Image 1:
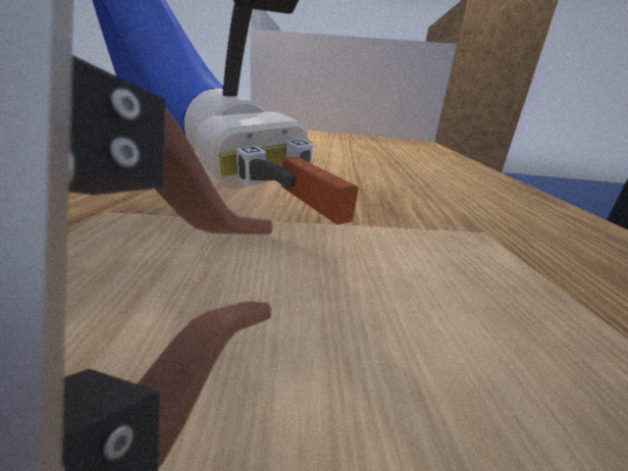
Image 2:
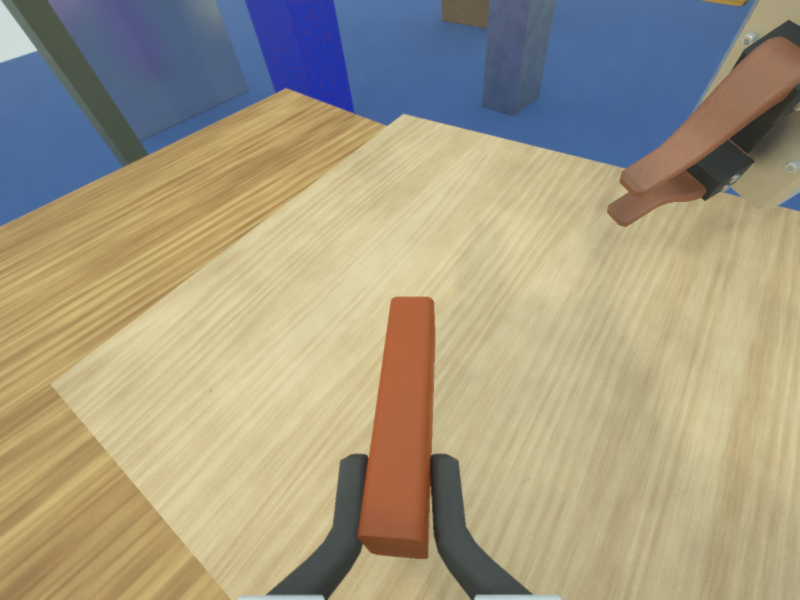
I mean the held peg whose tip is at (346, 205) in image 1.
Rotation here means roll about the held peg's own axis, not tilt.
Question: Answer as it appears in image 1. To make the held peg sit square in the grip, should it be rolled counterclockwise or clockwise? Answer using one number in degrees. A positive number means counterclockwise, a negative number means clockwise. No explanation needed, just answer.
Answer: 5

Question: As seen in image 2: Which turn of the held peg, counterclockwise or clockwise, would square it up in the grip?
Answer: clockwise

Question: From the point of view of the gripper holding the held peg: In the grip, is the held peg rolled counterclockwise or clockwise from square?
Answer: counterclockwise
